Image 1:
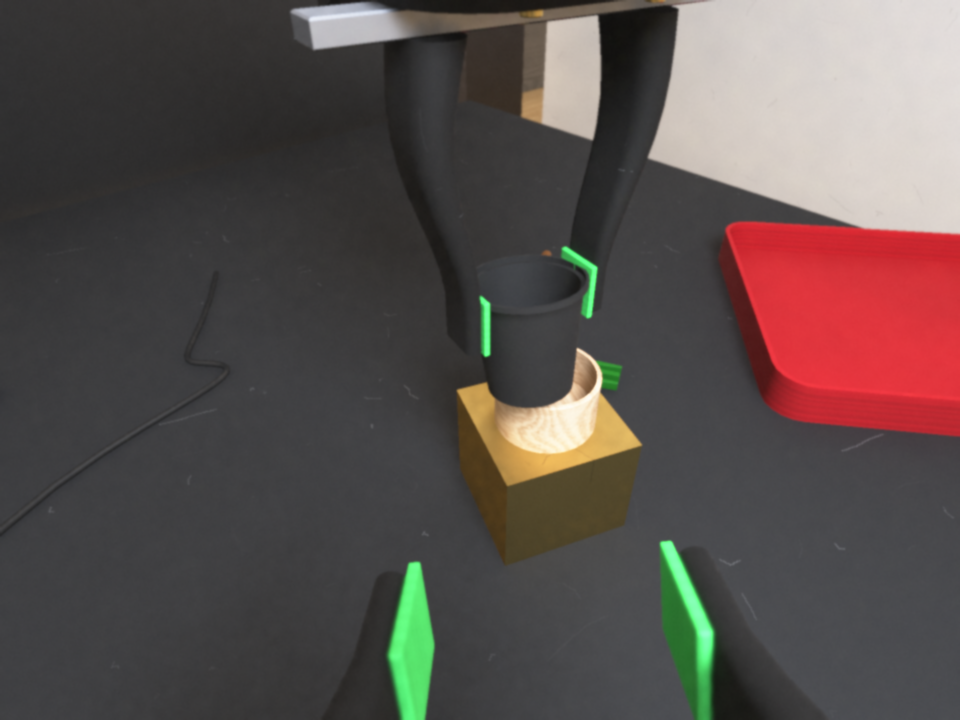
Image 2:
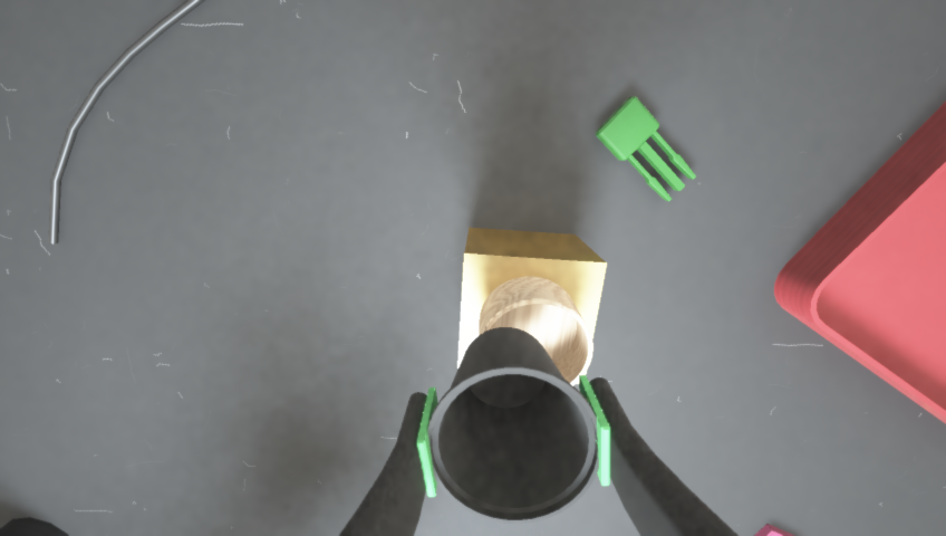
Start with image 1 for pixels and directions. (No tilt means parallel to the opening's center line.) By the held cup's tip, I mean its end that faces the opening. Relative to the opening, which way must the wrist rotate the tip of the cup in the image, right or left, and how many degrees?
Left, 5 degrees
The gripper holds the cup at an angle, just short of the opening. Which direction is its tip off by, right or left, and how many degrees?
Right, 5 degrees
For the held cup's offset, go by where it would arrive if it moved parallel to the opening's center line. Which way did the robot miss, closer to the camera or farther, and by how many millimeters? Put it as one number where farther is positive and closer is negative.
-10 mm
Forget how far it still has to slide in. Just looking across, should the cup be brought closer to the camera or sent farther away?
farther away
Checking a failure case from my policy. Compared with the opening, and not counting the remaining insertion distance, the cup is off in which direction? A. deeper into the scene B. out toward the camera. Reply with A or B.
B
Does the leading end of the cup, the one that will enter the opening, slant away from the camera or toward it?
toward
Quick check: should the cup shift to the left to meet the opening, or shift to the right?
It should shift to the right.
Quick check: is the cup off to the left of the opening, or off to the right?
It's off to the left.
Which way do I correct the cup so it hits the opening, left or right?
right
